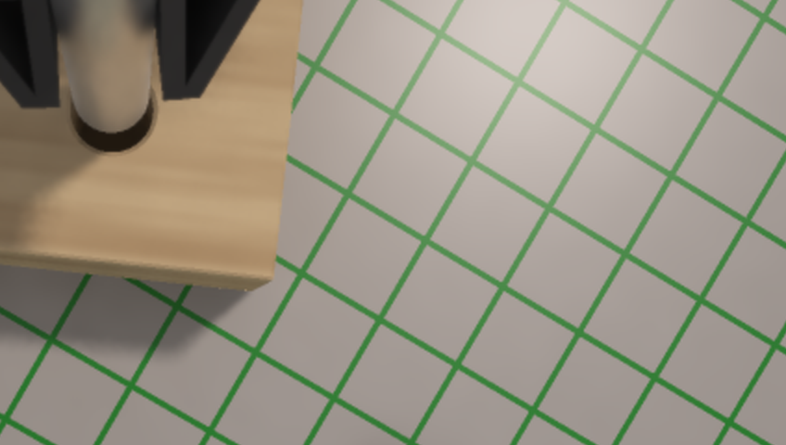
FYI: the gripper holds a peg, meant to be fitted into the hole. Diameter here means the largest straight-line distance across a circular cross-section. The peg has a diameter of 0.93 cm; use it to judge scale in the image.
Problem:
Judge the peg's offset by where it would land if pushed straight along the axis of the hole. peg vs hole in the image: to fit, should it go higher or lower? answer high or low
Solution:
low

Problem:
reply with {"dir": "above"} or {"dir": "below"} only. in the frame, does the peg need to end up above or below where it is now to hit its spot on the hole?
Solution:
{"dir": "below"}
